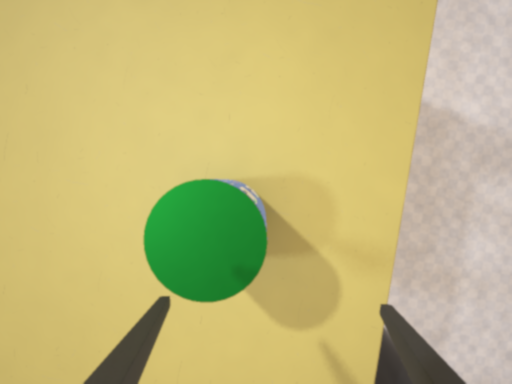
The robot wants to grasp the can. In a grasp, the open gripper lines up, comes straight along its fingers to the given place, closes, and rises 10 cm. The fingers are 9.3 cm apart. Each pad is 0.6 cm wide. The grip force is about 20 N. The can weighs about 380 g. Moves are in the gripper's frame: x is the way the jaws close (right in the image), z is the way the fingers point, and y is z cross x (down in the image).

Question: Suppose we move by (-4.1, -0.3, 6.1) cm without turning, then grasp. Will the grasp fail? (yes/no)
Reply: no
